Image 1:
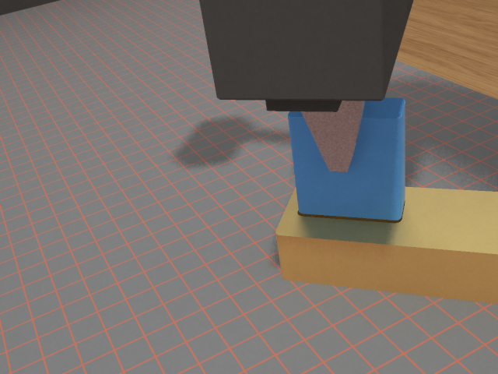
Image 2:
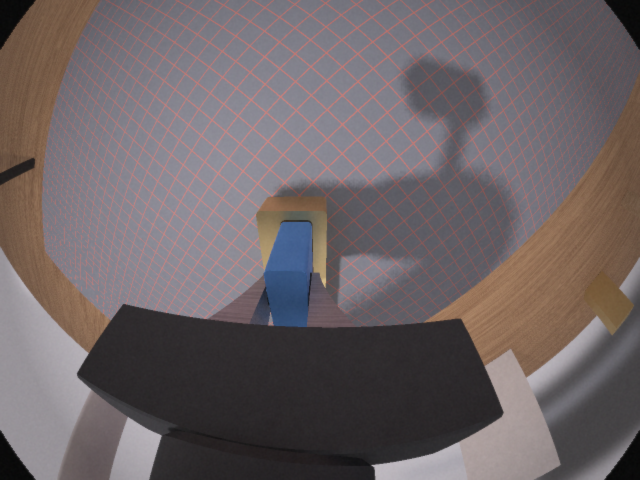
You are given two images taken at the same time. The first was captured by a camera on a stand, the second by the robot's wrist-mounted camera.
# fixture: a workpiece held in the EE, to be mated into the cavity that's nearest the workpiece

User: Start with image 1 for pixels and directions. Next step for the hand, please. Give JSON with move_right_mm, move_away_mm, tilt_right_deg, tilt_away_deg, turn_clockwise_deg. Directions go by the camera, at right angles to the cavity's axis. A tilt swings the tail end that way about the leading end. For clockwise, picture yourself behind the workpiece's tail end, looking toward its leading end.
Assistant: {"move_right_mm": -0.3, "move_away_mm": 0.1, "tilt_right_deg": 0, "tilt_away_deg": 0, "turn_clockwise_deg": 0}

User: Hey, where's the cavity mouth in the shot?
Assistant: [350, 206]

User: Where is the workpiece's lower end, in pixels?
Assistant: [351, 204]

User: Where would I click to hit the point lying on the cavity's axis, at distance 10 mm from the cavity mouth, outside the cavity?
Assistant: [349, 189]

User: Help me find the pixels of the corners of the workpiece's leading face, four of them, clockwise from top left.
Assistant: [307, 190], [405, 196], [400, 221], [297, 213]

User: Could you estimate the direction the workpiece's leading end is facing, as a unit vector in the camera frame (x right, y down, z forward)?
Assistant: [0.14, 0.84, 0.53]

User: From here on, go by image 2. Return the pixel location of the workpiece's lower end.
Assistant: [297, 253]

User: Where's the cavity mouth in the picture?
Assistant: [297, 252]

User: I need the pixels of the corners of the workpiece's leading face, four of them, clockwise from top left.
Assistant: [280, 221], [311, 221], [312, 280], [286, 280]

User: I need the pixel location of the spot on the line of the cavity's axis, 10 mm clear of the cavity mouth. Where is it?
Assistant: [296, 260]

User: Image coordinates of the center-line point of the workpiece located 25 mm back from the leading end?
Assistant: [293, 276]

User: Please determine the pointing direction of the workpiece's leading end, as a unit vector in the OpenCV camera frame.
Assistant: [0.01, -0.50, 0.87]

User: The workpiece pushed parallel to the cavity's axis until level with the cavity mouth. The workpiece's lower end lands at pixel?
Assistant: [297, 252]

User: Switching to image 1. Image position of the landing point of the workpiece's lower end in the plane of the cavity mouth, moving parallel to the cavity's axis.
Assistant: [351, 206]
